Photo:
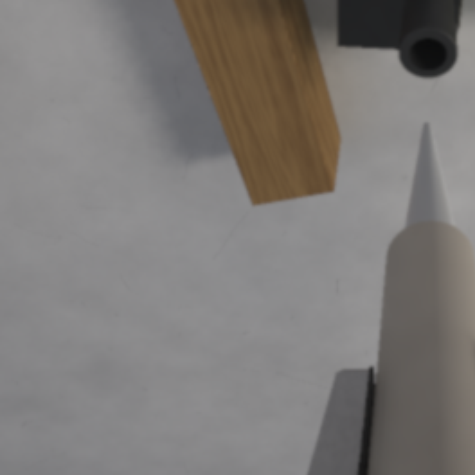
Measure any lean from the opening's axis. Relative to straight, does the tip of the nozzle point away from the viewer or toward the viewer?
away

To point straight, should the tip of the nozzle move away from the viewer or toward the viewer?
toward

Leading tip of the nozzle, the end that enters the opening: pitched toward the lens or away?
Away
